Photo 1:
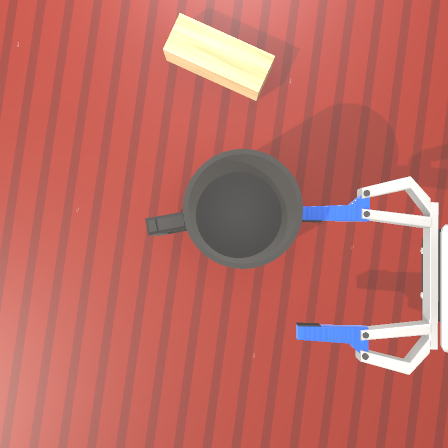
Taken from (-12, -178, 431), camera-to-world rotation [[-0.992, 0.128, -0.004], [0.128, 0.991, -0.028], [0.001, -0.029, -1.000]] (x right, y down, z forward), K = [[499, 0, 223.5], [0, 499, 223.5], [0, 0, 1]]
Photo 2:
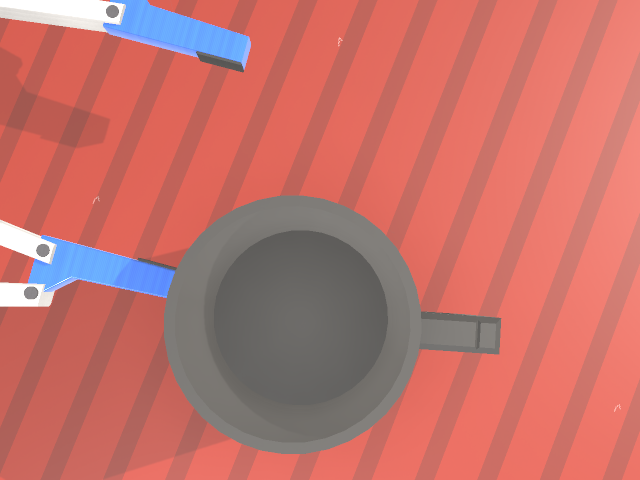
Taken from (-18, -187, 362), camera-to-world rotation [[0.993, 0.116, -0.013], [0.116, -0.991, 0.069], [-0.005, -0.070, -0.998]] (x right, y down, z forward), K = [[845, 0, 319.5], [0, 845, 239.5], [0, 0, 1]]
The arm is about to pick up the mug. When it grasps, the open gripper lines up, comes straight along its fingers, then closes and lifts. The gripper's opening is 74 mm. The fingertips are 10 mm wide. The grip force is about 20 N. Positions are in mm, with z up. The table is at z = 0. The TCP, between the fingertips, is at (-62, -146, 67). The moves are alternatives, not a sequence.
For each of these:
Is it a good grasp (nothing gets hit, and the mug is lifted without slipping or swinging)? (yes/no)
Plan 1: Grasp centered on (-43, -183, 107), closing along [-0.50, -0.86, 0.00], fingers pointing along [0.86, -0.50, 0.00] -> no
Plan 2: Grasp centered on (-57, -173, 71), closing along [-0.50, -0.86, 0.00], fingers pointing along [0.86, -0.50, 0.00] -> no
